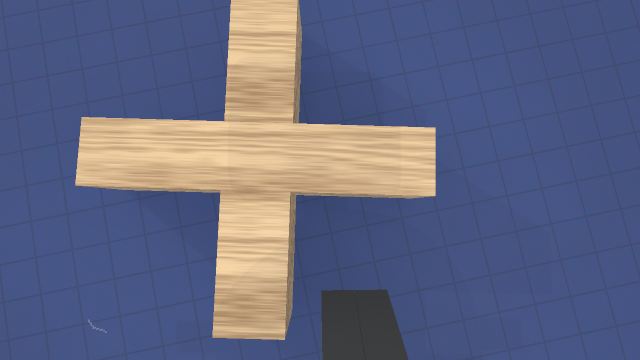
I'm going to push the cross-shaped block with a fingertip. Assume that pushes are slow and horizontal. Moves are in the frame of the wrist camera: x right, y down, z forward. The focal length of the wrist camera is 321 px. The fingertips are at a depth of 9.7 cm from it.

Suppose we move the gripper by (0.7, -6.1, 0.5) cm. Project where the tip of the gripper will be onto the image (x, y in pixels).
(373, 109)

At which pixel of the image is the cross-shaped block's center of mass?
(264, 162)

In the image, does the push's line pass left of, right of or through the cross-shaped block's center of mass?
Right of it

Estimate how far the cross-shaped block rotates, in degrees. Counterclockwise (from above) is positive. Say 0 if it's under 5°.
34

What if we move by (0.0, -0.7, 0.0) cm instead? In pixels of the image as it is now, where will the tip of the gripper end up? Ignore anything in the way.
(352, 283)

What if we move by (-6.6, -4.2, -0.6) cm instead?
(123, 168)

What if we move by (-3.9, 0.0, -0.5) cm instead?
(217, 314)

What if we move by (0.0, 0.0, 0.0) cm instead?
(352, 309)
